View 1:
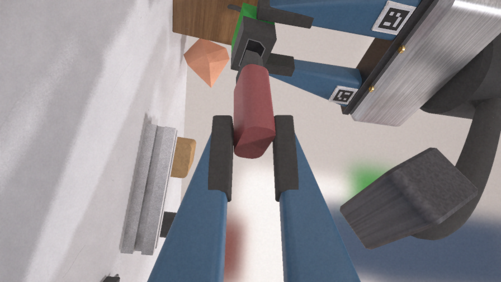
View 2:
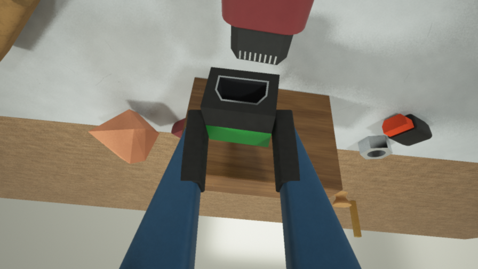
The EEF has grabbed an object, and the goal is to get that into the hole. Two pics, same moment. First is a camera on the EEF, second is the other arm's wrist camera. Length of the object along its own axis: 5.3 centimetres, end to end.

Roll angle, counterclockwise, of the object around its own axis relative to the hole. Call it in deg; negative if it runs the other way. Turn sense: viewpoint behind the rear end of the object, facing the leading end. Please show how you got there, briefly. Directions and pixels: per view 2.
Across its leading end, its midline runs from (231, 46) to (286, 55)
Matched to the hole, that would run from (231, 47) to (286, 55)
So it's rolled about 1° clockwise
Answer: -1

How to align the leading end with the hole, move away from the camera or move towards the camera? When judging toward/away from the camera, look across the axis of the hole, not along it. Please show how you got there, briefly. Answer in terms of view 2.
View 2: leading end at (258, 51), hole at (241, 90)
View 1: leading end at (249, 66), hole at (252, 55)
Let g be the gap along the axis, d the offset away from view 2's camera, and s the offset to the right in view 2
s ≈ 5.9 mm
In view 2 it looks 13.0 mm out along the axis: 0.6 g + 0.8 d - 0.04 s = 13.0
In view 1 it looks 5.7 mm out along the axis: 0.61 g - 0.19 d - 0.77 s = 5.7
Solving: g = 17.8 mm, d = 3.2 mm
Answer: towards

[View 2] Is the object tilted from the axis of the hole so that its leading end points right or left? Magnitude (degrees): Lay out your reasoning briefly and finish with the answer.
Leading end at (258, 51)
10 mm back along its center line: (262, 26)
If it were straight, that would be at (260, 26)
The difference has a component of 1.7 px right
At about 3.32 px/mm, that's 1.7 / 3.32 = 0.5 mm
Its rear end leans asin(0.5 / 10) = 3° that way, so its leading end points left
Answer: 3° left
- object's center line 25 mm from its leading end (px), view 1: (251, 98)
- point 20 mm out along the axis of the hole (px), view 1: (253, 77)
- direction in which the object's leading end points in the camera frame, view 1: [-0.04, -0.80, 0.60]
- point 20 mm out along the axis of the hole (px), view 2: (241, 52)
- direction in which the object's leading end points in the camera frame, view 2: [-0.04, 0.44, 0.89]
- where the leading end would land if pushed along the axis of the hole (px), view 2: (256, 84)
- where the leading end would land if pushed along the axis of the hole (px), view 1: (249, 46)
